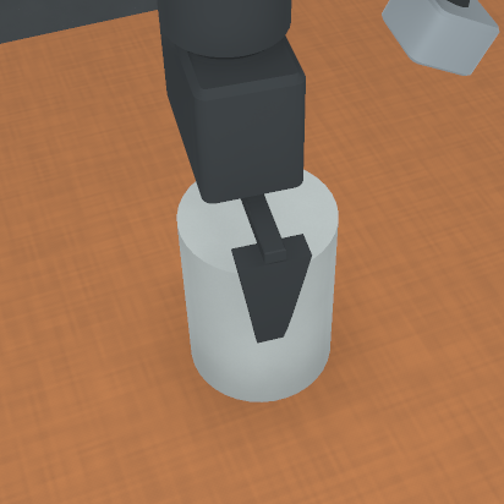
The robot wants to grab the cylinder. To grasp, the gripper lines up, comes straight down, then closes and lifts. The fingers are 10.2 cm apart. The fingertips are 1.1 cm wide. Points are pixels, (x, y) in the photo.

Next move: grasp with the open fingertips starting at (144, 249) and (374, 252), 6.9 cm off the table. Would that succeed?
Yes
